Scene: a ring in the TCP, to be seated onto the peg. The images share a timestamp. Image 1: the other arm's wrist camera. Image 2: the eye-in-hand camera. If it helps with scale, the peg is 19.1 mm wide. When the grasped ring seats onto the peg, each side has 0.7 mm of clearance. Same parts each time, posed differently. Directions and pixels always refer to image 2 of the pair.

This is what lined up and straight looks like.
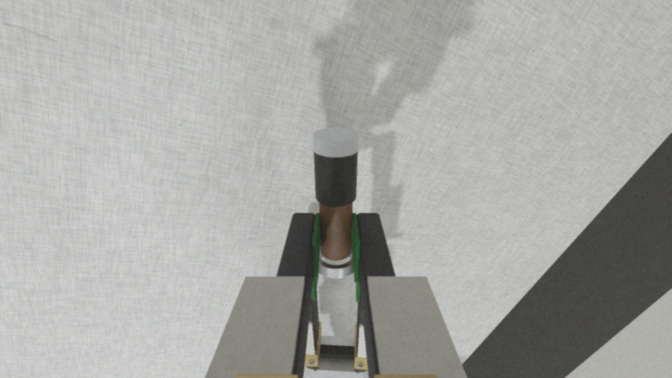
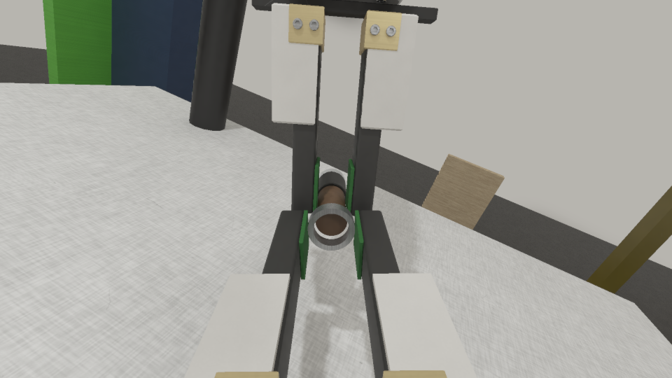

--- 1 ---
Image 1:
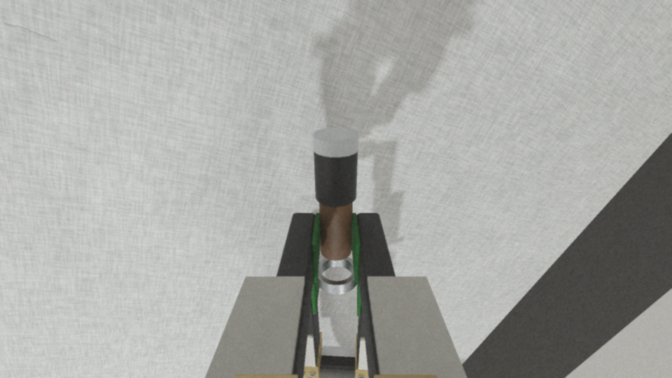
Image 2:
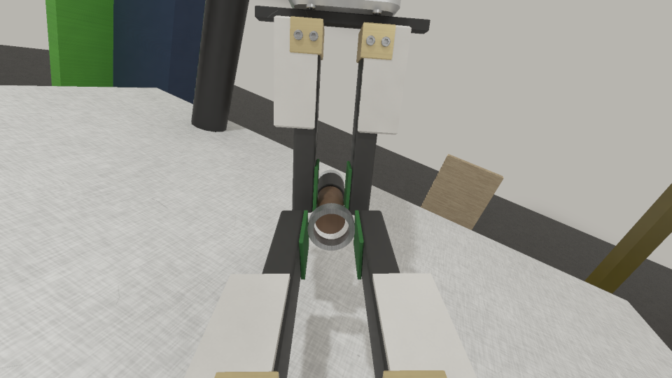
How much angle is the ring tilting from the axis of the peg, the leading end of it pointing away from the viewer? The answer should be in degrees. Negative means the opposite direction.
0
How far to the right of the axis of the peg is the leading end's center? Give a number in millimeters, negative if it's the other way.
0.8
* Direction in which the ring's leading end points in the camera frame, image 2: [-0.02, -0.35, 0.94]

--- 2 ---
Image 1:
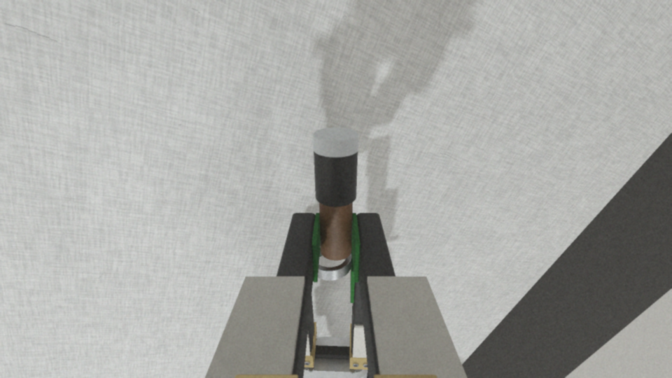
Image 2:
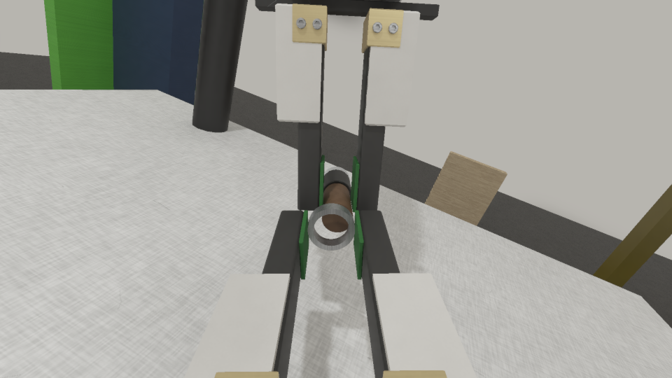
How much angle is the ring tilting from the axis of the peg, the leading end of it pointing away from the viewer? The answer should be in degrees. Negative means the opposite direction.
-1
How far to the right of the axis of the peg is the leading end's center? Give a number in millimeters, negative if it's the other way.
-3.8
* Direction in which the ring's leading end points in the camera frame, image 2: [-0.03, -0.36, 0.93]

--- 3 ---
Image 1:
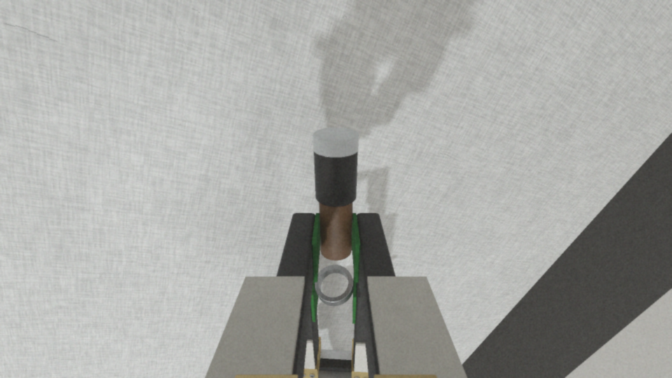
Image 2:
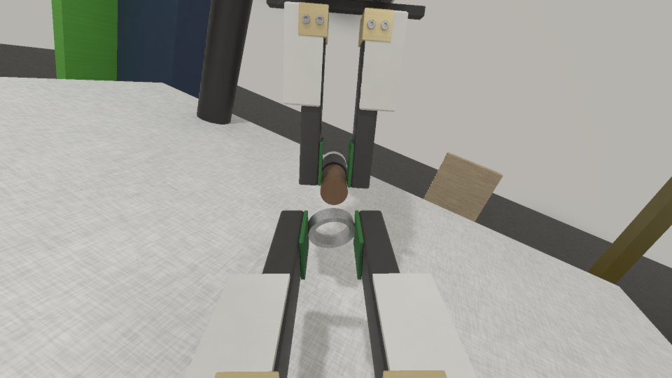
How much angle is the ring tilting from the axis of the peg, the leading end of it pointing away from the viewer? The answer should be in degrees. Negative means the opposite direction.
-22
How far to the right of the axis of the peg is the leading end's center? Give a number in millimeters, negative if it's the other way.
-2.3
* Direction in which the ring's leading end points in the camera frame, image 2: [-0.12, -0.67, 0.73]
